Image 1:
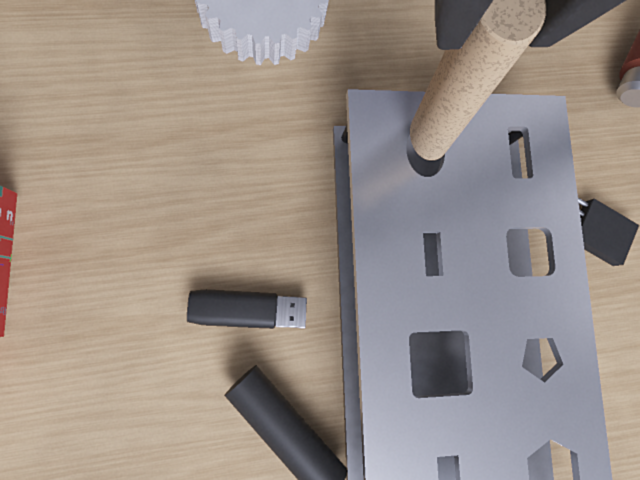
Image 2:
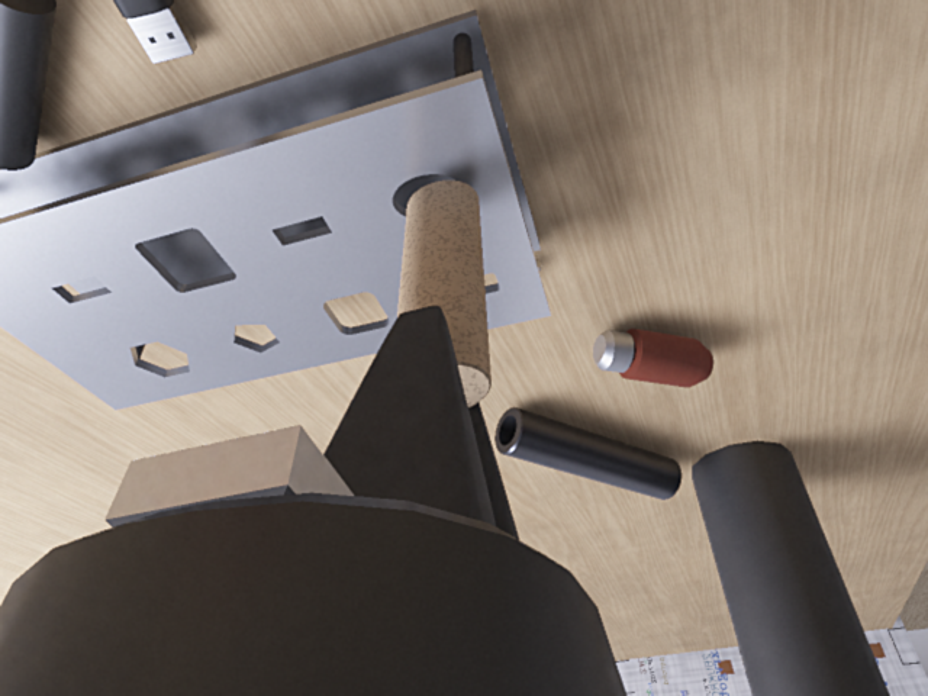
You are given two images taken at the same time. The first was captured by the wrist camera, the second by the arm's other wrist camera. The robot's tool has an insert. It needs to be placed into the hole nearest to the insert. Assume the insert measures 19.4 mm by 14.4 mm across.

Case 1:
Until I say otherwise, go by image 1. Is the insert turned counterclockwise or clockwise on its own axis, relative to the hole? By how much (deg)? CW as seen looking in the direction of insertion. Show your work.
Across its tip, its midline runs from [411, 135] to [448, 134]
Matched to the hole, that would run from [411, 135] to [448, 133]
So it's rolled about 1° clockwise
=> clockwise, 1°
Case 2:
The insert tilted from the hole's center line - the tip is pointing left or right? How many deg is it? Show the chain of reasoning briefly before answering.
Tip at [429, 134]
50 mm back along its center line: [481, 48]
If it were straight, that would be at [508, 53]
The difference has a component of 25.3 px left
At about 3.93 px/mm, that's 25.3 / 3.93 = 6.4 mm
Its tail end leans asin(6.4 / 50) = 7° that way, so its tip points right
=> right, 7°
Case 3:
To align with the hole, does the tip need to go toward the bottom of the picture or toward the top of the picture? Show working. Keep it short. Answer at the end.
Tip at [429, 134], hole at [425, 151]
Gap along the axis ≈ 4.8 mm
Pushed straight in, it lands at [424, 139]
Its miss has a component of 11.5 px toward the top of the picture
Scale that way ≈ 2.62 px/mm
Offset = 11.5 / 2.62 = 4.4 mm
=> down
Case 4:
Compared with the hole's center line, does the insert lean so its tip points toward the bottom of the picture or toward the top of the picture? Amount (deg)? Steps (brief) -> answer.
Tip at [429, 134]
50 mm back along its center line: [481, 48]
If it were straight, that would be at [508, 53]
The difference has a component of 4.2 px toward the top of the picture
At about 3.86 px/mm, that's 4.2 / 3.86 = 1.1 mm
Its tail end leans asin(1.1 / 50) = 1° that way, so its tip points toward the bottom of the picture
=> down, 1°
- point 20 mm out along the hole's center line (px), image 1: [448, 129]
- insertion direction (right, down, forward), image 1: [-0.12, 0.15, 0.98]
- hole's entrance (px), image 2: [427, 197]
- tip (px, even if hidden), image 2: [443, 205]
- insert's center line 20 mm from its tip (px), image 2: [442, 248]
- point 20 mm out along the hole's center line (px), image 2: [427, 247]
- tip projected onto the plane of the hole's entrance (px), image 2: [442, 193]
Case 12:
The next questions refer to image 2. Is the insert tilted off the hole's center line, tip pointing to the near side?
no
